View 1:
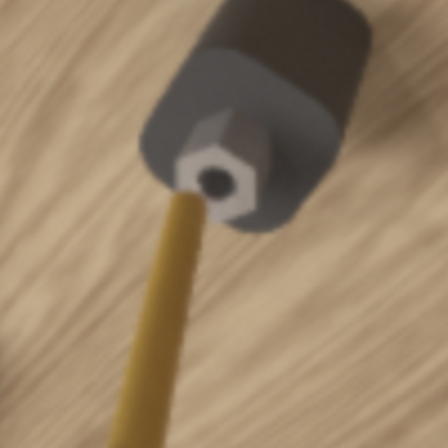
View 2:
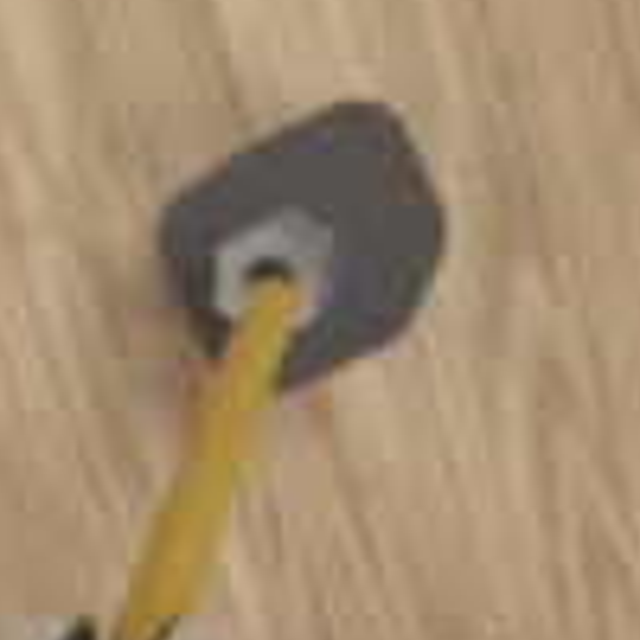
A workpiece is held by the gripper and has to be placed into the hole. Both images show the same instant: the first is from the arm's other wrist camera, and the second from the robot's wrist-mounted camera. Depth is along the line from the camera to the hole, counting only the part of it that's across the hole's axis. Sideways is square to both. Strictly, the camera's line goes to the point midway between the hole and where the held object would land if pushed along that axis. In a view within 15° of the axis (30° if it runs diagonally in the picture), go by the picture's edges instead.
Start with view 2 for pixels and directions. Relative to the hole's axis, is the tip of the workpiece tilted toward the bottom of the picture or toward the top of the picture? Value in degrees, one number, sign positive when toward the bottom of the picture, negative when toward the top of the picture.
-11.7
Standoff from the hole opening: 10.9 mm
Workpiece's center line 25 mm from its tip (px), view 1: (170,287)
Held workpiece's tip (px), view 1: (188,208)
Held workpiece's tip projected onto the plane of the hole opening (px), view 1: (205,171)
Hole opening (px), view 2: (267,283)
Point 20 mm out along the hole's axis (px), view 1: (184,255)
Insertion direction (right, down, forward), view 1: [0.03, -0.43, 0.90]
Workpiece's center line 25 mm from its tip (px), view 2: (233,404)
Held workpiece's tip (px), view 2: (272,302)
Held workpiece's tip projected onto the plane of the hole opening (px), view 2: (289,282)
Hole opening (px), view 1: (216,185)
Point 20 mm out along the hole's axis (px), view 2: (232,321)
